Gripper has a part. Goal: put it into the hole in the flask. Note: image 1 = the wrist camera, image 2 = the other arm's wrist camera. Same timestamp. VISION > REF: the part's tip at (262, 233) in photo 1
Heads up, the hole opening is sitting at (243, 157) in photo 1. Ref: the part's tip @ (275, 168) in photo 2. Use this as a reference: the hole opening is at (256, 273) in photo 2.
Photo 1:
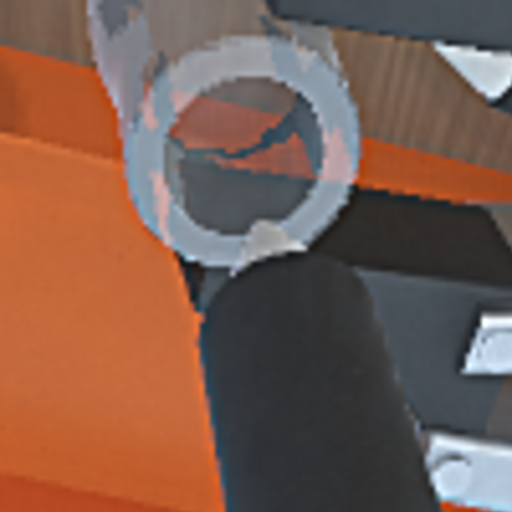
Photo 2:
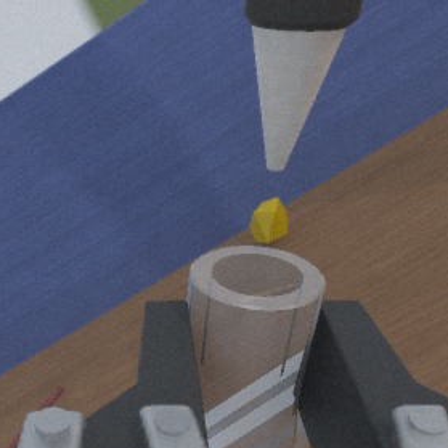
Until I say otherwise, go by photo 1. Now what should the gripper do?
It's lined up and straight, so push it straight in.
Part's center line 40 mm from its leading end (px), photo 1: (322, 476)
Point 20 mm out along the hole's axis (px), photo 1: (266, 251)
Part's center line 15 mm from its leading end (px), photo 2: (294, 51)
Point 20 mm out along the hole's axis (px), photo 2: (277, 146)
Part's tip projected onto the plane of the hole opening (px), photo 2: (258, 273)
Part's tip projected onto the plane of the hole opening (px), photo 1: (243, 155)
